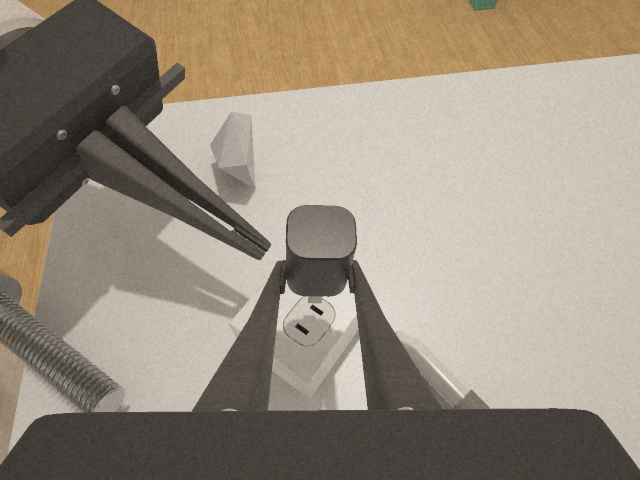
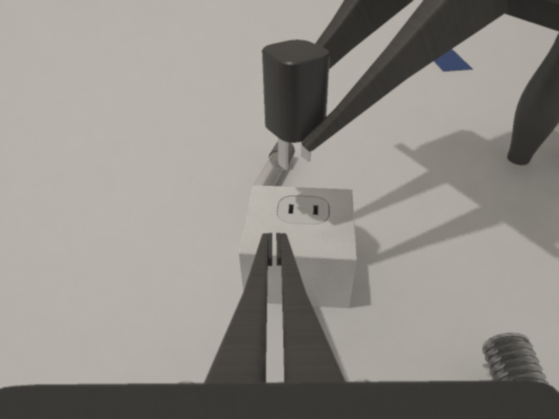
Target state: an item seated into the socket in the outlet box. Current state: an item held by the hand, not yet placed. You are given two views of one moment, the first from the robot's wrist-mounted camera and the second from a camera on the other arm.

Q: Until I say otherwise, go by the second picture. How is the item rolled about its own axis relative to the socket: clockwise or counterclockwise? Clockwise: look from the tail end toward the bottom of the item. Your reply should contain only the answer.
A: Counterclockwise
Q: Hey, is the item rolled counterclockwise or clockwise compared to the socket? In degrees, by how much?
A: 36° counterclockwise
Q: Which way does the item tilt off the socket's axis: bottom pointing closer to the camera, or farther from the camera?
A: Closer
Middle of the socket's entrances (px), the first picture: [309, 319]
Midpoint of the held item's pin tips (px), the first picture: [314, 289]
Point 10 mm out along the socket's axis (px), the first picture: [309, 312]
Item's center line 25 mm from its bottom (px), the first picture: [317, 265]
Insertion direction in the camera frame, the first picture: [0.00, 0.52, 0.86]
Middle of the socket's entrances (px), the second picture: [303, 209]
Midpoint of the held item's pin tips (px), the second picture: [294, 163]
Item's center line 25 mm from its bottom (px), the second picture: [295, 114]
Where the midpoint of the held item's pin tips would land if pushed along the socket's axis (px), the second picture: [294, 208]
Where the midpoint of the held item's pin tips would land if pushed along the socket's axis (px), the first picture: [315, 312]
